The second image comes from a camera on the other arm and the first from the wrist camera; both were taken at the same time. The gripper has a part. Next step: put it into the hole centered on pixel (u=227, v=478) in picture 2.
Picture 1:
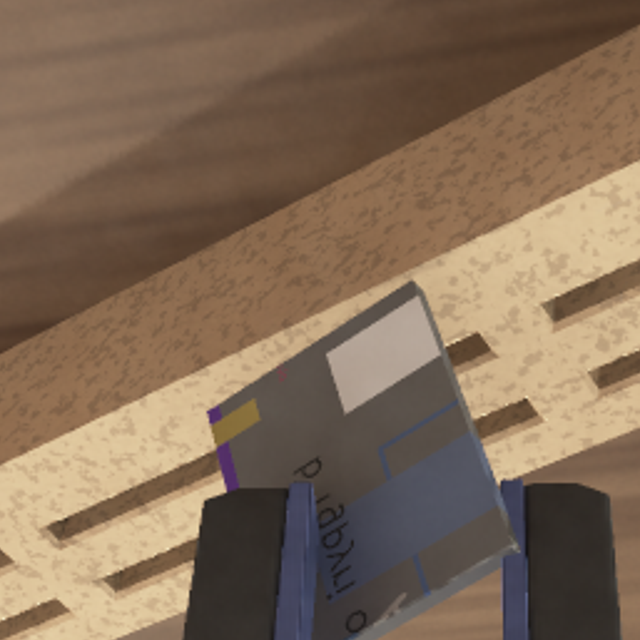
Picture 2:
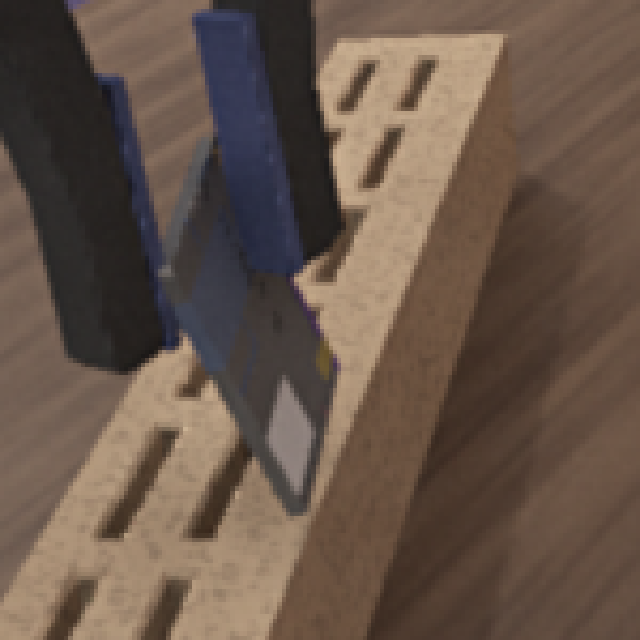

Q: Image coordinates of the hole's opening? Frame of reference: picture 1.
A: [379, 392]

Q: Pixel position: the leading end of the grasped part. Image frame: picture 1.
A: [313, 350]

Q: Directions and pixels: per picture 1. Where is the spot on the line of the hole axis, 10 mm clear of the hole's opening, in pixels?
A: [371, 459]

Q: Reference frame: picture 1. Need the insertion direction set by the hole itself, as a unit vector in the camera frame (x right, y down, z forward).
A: [0.03, -0.71, 0.71]

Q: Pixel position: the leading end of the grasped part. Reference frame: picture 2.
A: [316, 440]

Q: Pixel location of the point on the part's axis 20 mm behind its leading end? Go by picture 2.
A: [235, 293]

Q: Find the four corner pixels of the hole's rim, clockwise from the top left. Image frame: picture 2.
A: [241, 423], [265, 423], [211, 537], [186, 537]

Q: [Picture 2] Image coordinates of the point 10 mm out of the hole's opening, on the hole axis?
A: [215, 393]

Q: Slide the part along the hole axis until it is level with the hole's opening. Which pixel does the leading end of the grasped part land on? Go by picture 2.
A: [321, 474]

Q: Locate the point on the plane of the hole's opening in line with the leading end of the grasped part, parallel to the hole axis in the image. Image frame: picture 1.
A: [317, 324]

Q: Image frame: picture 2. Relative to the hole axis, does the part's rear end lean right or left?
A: Left

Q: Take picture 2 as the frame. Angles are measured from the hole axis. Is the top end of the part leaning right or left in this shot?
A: Left.

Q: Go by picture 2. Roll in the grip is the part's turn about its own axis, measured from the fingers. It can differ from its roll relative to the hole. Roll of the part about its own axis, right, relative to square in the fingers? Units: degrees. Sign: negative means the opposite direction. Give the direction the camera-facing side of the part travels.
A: 29

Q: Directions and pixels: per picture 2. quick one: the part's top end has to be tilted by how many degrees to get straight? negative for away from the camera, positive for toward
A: -7°

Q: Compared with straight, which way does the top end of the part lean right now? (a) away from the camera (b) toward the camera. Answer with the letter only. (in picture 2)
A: b

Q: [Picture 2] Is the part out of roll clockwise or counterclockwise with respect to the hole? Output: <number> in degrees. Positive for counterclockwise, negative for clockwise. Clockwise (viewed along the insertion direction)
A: 0

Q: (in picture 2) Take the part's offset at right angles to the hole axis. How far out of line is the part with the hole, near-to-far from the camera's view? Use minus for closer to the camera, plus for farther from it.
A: -2.2 mm

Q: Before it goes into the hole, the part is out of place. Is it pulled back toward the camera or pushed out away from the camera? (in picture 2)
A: Pulled back

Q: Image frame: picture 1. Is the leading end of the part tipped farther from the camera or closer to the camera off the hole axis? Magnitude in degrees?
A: 5 degrees closer

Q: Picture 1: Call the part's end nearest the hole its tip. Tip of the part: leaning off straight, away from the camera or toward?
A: Toward
